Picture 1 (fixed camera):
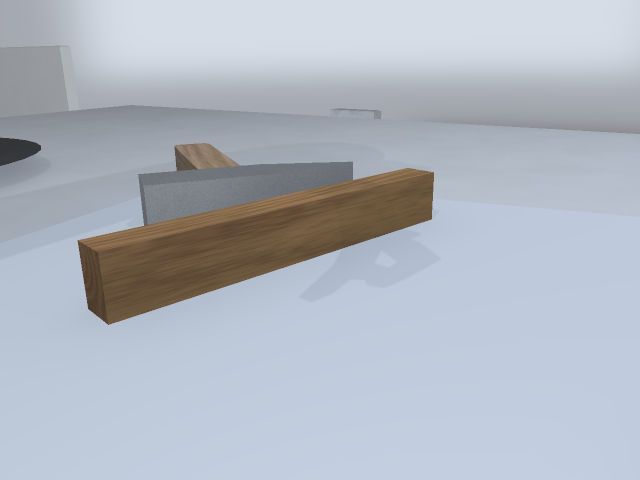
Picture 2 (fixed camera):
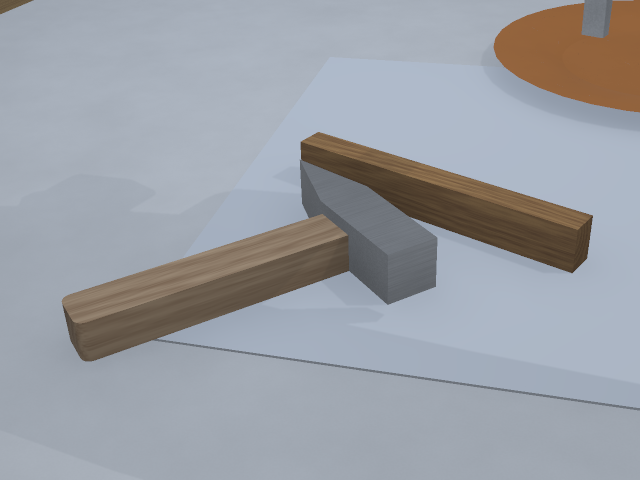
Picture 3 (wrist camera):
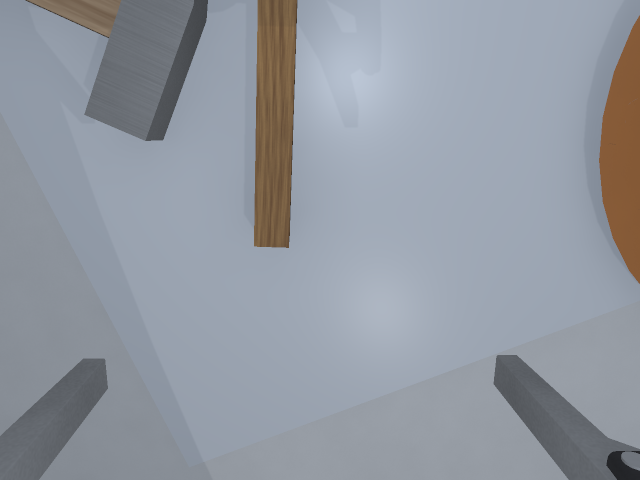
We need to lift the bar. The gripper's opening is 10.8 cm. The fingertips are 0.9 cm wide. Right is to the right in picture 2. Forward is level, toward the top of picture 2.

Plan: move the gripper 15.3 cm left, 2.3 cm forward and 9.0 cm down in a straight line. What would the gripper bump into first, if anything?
Nothing
